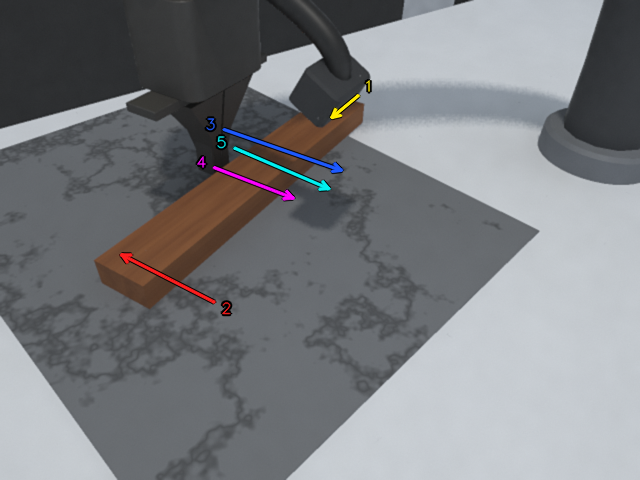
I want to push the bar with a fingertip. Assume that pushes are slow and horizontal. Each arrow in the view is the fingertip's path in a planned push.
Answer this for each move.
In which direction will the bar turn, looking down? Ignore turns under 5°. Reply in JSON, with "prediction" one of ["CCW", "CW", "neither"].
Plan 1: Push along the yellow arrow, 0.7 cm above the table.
{"prediction": "neither"}
